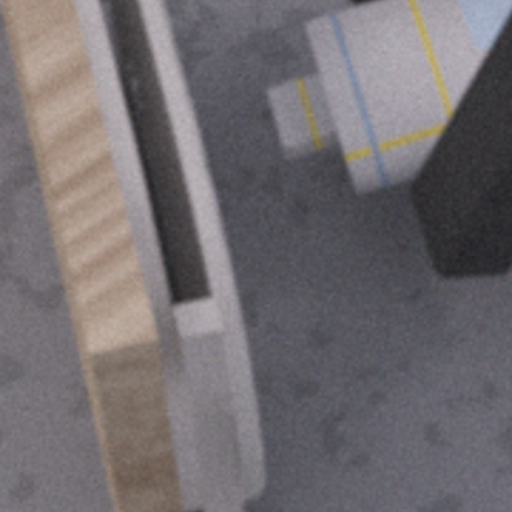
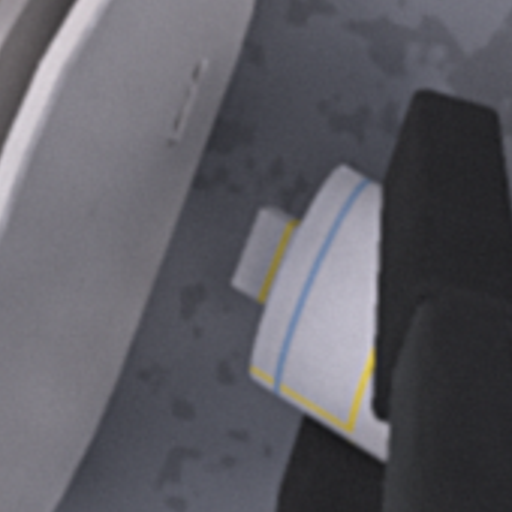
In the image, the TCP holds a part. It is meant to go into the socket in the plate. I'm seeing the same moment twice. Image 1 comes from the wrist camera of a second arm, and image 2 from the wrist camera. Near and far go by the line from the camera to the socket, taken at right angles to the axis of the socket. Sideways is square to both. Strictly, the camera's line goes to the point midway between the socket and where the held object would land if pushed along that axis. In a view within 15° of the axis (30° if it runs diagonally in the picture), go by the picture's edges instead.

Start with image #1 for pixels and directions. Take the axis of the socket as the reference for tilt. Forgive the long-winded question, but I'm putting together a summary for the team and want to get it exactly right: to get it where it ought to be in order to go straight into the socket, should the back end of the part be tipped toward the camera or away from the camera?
Away

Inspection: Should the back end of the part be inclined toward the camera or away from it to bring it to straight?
The back end should be inclined 7° away from the camera.

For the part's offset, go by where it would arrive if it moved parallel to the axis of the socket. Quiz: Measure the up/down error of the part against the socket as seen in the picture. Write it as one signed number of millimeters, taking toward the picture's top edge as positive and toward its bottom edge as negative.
-6.8 mm

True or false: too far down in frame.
True

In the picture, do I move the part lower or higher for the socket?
Move it higher in the picture.

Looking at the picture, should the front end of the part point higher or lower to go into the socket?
higher

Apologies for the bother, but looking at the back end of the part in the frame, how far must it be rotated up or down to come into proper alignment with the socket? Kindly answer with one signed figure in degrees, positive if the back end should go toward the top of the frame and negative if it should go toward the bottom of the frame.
-6°

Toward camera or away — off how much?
5.8 mm toward the camera.

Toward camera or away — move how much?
5.8 mm away from the camera.
